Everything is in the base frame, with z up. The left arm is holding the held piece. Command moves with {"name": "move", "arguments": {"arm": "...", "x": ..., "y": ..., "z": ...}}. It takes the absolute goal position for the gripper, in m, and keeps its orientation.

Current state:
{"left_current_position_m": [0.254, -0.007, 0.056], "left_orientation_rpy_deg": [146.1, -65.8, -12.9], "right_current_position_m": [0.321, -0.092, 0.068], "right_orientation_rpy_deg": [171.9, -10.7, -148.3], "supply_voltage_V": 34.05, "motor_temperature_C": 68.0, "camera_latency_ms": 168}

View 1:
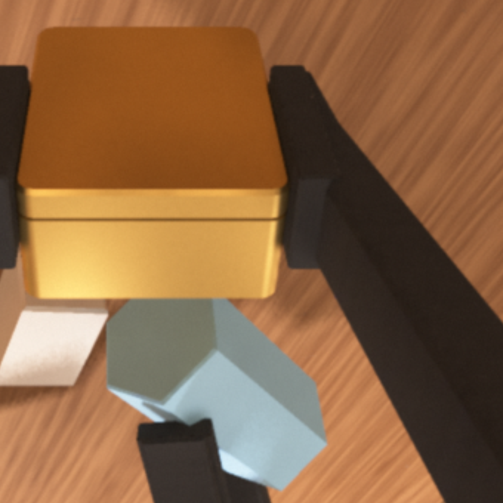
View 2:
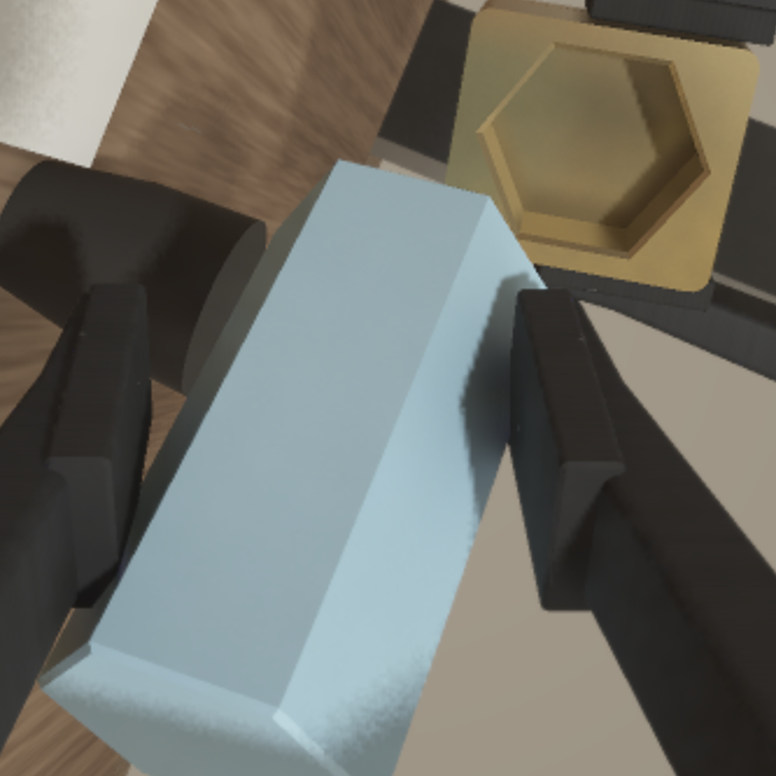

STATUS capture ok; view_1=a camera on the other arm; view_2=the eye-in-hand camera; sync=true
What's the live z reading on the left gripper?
0.056 m
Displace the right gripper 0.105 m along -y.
{"name": "move", "arguments": {"arm": "right", "x": 0.321, "y": -0.197, "z": 0.068}}
